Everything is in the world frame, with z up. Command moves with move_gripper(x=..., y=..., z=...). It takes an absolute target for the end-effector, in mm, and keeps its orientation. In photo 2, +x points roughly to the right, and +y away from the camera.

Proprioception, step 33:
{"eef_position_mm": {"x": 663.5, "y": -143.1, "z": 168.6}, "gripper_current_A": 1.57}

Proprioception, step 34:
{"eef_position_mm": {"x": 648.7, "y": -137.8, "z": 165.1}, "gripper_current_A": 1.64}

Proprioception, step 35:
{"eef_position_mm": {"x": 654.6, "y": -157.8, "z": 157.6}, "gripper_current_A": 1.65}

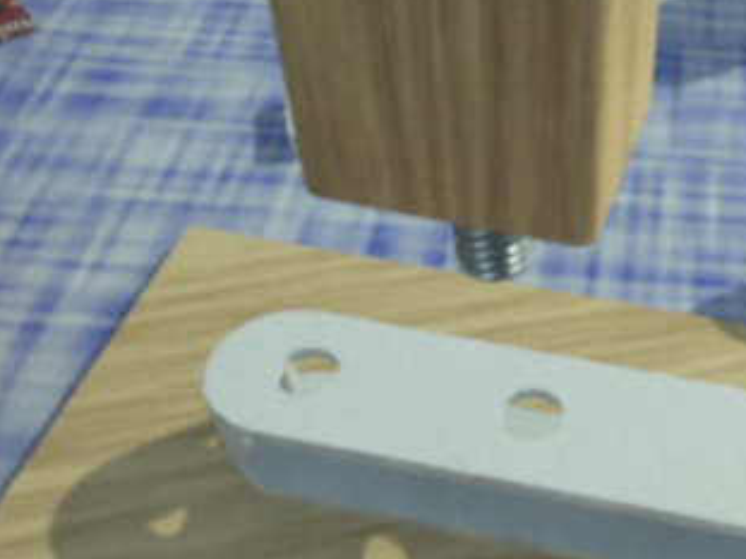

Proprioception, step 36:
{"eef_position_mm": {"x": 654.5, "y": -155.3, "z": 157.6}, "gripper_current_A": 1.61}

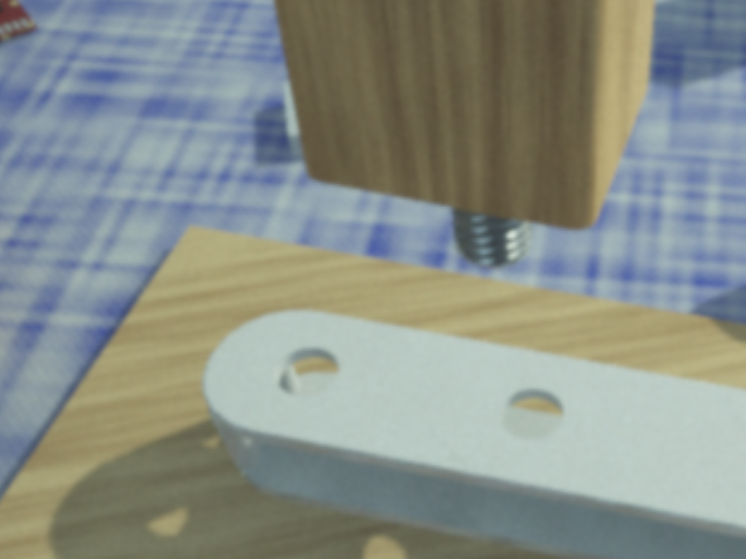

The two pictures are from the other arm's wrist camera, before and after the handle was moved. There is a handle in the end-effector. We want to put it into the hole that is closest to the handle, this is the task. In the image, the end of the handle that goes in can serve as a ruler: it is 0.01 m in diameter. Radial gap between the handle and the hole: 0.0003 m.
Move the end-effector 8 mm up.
move_gripper(x=654.5, y=-155.3, z=165.6)
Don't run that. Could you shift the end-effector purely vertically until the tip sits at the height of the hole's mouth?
move_gripper(x=654.5, y=-155.3, z=115.4)
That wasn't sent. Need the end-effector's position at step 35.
{"x": 654.6, "y": -157.8, "z": 157.6}
